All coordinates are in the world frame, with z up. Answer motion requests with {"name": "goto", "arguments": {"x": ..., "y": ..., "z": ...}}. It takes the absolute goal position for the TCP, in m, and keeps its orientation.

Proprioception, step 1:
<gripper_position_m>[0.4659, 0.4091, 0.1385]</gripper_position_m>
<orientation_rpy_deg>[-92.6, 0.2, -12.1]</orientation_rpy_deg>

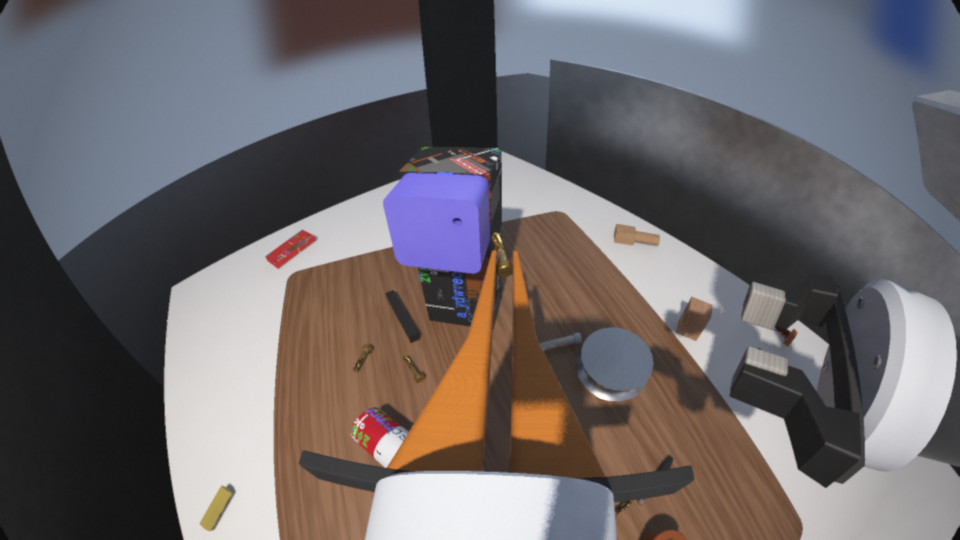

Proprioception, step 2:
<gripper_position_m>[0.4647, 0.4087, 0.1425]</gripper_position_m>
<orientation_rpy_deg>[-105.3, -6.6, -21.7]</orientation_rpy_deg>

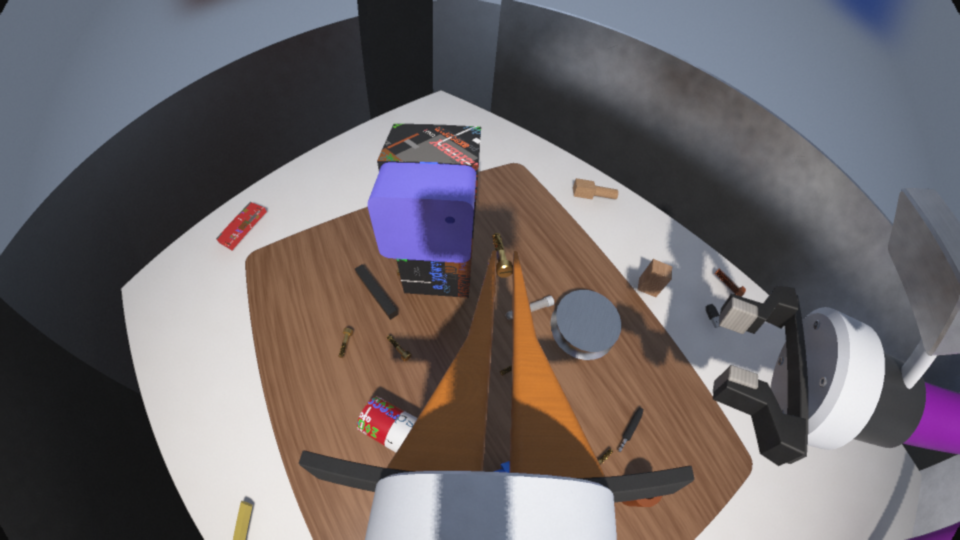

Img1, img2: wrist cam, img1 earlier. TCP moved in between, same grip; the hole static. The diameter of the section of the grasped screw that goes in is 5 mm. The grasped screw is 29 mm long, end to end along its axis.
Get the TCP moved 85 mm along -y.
{"name": "goto", "arguments": {"x": 0.4647, "y": 0.3237, "z": 0.1425}}
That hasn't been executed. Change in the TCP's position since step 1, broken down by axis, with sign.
[-0.0012, -0.0004, 0.0040]
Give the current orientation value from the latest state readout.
[-105.3, -6.6, -21.7]
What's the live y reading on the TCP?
0.4087 m
